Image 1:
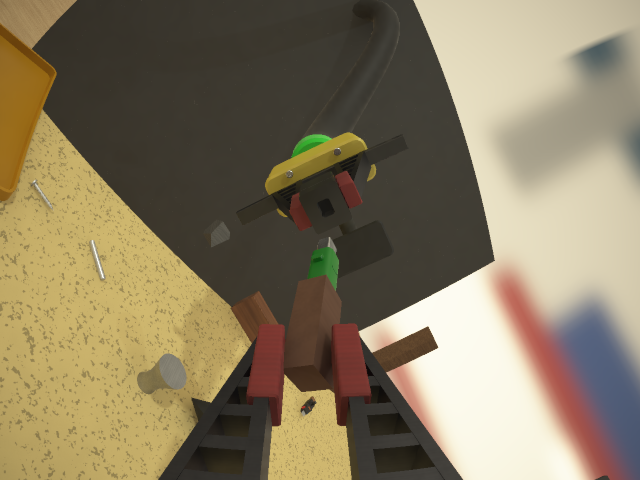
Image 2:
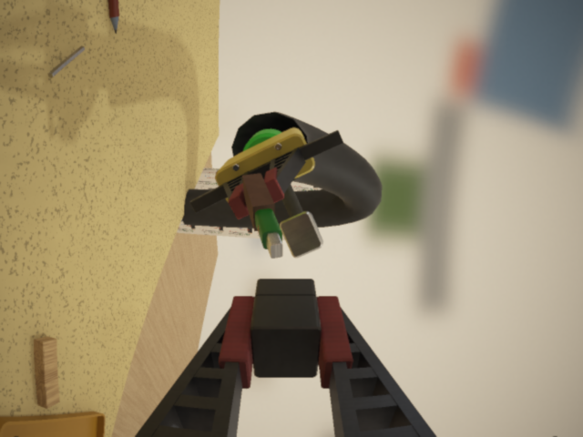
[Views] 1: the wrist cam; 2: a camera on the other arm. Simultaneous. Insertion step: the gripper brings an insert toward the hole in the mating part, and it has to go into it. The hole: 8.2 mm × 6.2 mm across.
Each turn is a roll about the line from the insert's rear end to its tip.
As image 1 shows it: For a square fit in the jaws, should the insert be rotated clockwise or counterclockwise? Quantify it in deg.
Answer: 25.0° clockwise
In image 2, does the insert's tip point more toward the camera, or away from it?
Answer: toward
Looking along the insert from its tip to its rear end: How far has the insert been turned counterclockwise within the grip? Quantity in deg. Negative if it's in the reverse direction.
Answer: -25.0
